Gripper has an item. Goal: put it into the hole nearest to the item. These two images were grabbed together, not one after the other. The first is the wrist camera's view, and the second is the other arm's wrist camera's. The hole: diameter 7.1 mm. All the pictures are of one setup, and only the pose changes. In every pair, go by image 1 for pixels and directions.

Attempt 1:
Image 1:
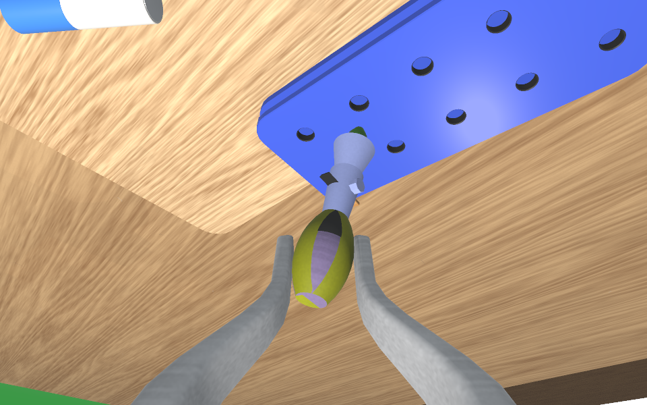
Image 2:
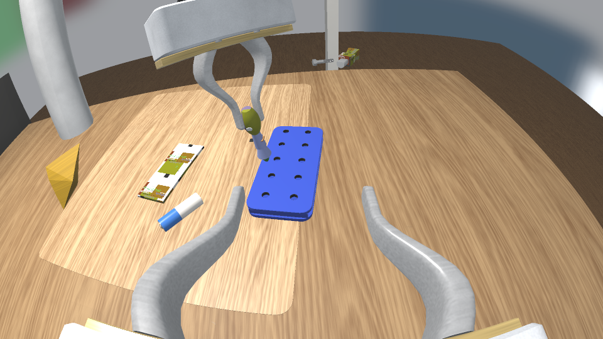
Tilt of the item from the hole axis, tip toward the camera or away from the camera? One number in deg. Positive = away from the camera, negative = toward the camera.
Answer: 0
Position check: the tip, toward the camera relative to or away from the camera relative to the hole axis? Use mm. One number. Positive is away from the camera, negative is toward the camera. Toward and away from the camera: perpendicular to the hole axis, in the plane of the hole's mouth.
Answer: -3
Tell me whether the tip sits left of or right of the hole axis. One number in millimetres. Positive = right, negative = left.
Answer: 0
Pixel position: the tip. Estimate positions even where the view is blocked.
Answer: (359, 129)
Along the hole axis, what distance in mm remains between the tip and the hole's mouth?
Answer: 19 mm

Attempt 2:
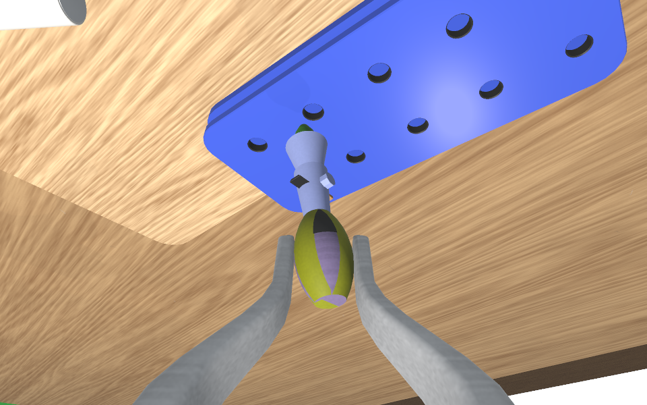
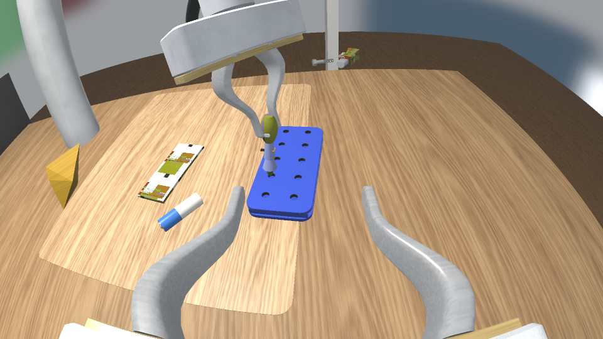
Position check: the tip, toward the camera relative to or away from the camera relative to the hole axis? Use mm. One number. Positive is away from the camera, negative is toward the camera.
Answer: 3
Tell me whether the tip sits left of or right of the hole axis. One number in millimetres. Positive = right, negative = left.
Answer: -3
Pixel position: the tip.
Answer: (303, 127)
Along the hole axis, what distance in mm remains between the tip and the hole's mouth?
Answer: 5 mm

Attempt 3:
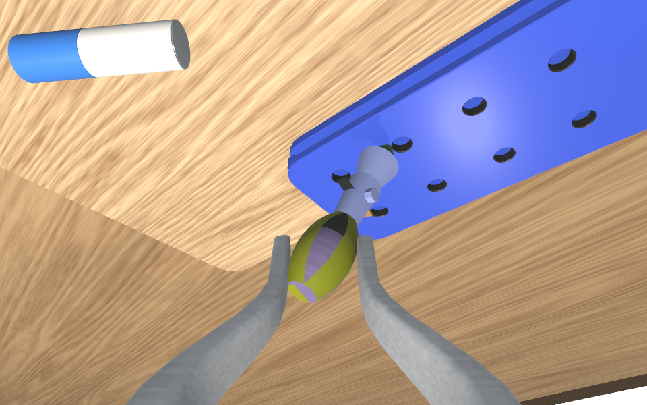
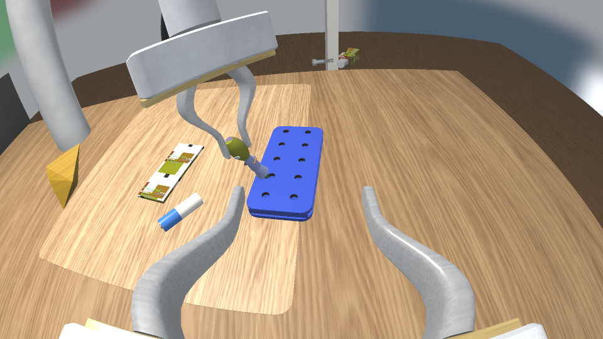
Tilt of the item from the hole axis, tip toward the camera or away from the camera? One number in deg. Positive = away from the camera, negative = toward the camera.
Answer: 12
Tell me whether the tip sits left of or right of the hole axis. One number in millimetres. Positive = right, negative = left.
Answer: -5
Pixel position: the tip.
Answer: (387, 148)
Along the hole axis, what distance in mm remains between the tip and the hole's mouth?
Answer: 2 mm

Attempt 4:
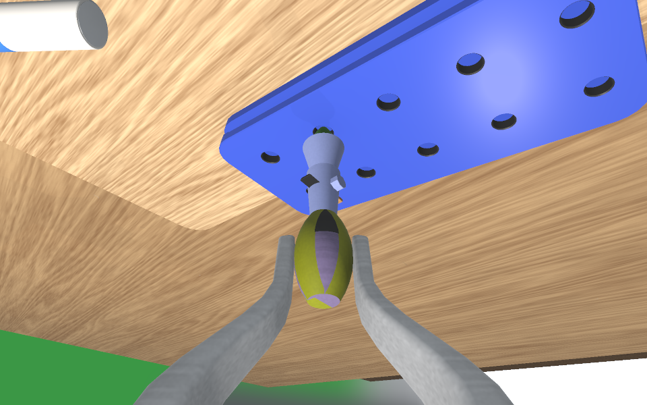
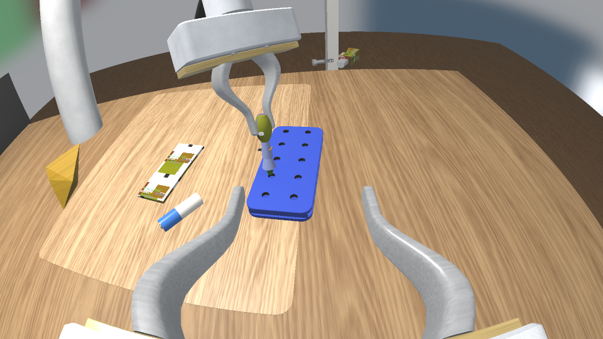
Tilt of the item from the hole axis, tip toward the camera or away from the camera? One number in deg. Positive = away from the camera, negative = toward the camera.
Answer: 8
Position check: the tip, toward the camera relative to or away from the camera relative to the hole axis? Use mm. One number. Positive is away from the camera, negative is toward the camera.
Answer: -2
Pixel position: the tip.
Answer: (323, 130)
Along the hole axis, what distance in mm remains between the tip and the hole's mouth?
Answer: 0 mm

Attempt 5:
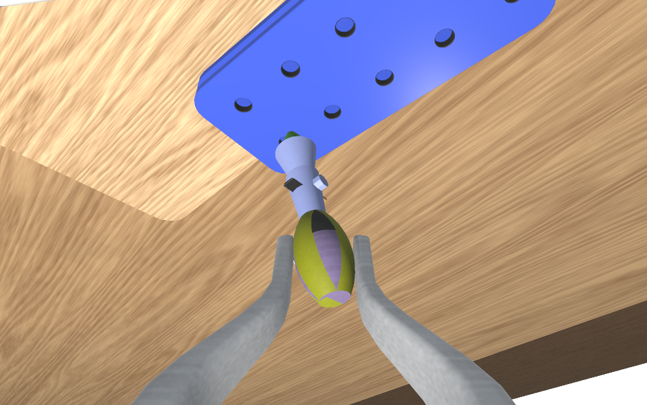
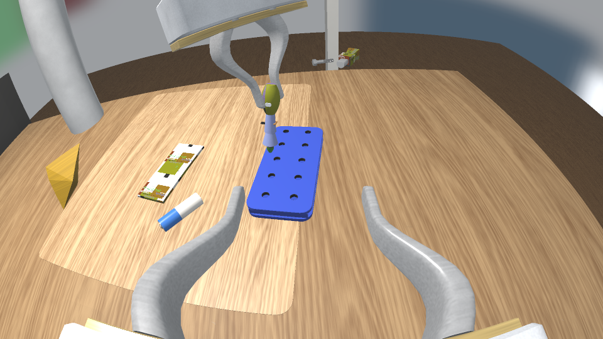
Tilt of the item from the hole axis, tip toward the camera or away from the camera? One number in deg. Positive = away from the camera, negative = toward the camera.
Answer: 2
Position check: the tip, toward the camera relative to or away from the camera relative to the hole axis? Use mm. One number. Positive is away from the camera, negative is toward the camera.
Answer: 5
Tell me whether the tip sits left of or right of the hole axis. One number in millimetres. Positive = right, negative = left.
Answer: 0
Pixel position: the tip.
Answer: (291, 134)
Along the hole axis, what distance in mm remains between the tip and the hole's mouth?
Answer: 34 mm
